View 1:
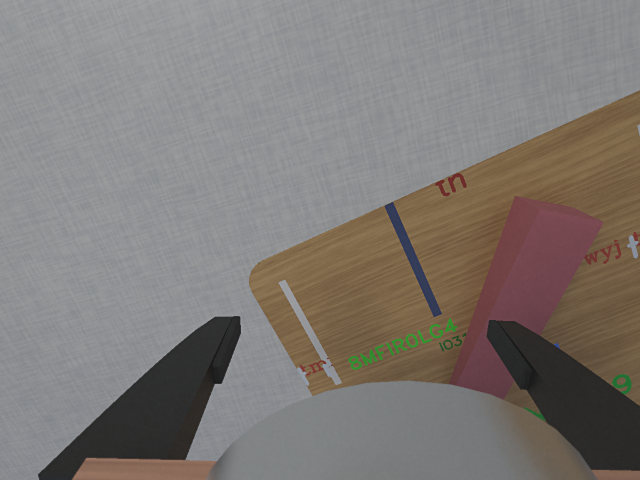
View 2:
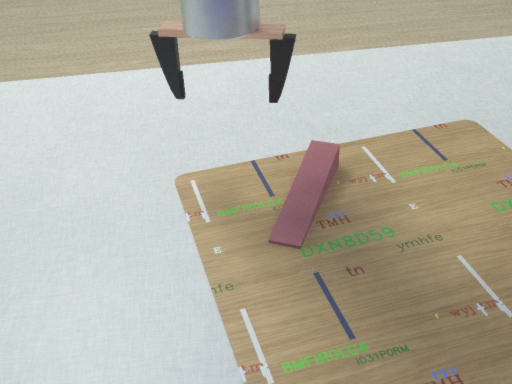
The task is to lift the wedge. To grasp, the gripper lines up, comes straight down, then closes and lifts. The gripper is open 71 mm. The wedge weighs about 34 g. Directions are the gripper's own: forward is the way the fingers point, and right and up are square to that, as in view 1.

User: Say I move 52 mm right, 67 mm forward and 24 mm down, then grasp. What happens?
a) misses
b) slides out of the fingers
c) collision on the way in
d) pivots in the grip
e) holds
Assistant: e
